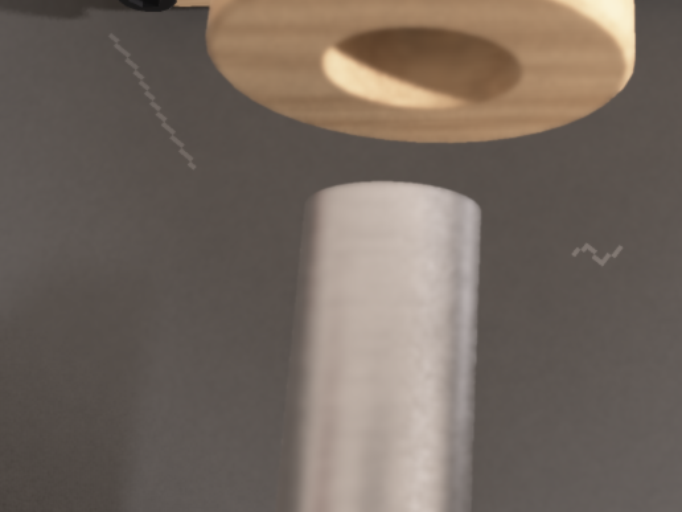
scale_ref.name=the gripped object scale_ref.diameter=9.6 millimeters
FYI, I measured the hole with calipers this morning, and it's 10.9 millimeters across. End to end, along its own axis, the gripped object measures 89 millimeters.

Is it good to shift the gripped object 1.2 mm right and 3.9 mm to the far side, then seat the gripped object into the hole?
No. That move goes the wrong way. Move the gripped object 1.2 mm right and 3.9 mm to the near side. Then push it straight in.
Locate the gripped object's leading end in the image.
(393,210)
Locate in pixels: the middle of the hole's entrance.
(423,69)
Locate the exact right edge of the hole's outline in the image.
(522,75)
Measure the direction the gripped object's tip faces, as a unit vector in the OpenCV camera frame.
[0.00, -0.90, 0.43]
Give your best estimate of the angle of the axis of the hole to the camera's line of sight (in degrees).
66.0 degrees
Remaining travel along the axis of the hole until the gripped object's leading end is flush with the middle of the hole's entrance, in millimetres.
6.8 mm
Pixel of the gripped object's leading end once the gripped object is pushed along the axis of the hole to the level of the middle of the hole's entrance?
(401,96)
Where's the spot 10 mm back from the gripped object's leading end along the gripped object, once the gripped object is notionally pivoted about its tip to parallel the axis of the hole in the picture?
(381,396)
